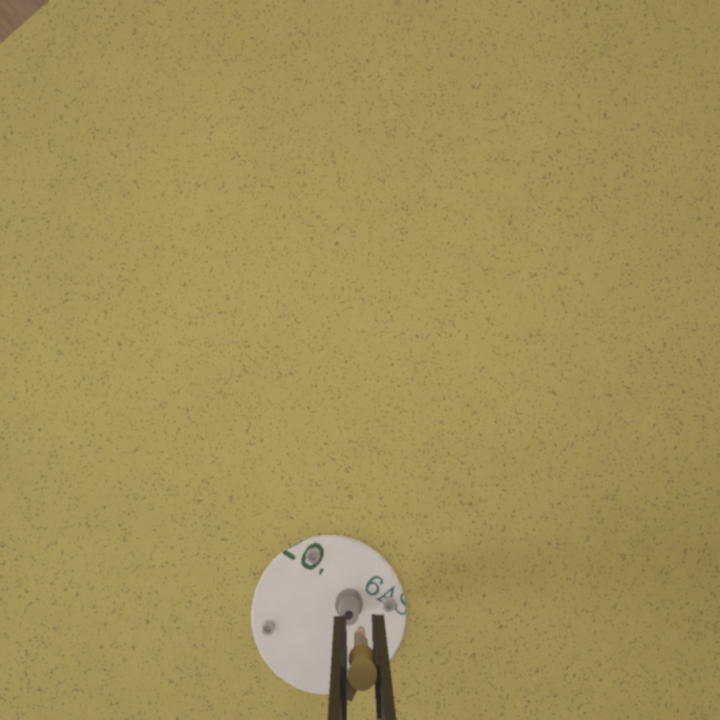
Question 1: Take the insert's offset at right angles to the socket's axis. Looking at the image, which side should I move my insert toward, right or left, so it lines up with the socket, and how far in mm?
Left, 4.9 mm
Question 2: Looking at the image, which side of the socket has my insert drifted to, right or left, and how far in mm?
Right, 4.9 mm
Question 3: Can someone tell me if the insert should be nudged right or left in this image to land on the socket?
It should be nudged left.
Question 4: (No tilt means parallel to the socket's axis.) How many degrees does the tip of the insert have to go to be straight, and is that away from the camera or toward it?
13°, toward the camera
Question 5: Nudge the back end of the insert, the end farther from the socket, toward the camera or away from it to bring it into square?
Away from it
